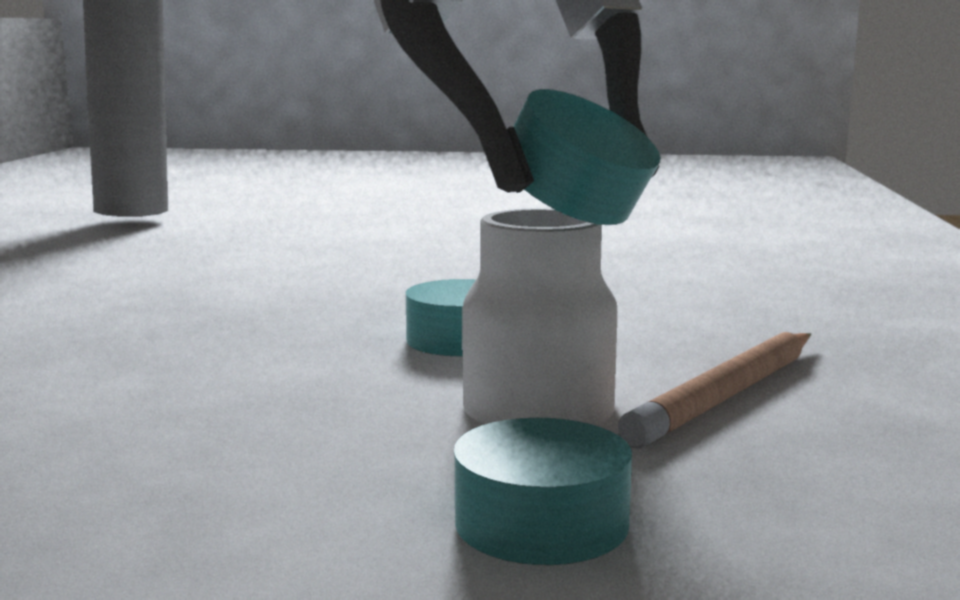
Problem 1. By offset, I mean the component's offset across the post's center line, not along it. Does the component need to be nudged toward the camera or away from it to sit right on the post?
Away from it
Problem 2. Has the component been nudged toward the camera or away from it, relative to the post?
Toward it
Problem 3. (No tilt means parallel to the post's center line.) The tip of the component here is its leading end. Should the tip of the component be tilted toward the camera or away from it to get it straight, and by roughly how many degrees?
Toward the camera, 16°
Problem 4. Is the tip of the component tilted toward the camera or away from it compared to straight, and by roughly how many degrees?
Away from the camera, 16°
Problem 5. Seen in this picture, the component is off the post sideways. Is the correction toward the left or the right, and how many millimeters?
Toward the left, 7.0 mm
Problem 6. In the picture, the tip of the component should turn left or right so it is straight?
right
